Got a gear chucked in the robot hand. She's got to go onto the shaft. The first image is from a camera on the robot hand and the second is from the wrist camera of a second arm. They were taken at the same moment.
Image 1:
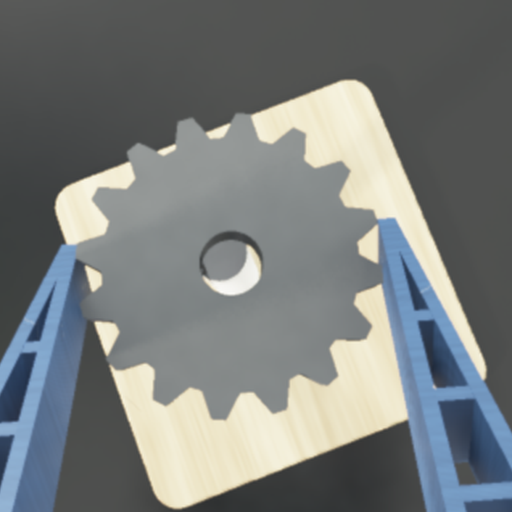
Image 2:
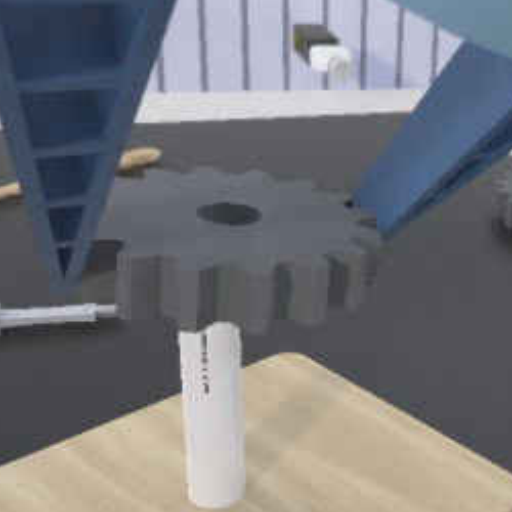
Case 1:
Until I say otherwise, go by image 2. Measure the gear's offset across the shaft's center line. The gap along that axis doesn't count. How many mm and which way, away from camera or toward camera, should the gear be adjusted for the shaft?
3 mm away from the camera.
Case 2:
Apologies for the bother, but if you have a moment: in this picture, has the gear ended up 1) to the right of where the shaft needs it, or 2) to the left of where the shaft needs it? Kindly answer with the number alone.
1
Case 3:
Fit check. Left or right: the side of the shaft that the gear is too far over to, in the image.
Right
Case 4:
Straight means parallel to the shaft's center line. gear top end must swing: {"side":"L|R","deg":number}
{"side":"L","deg":5}
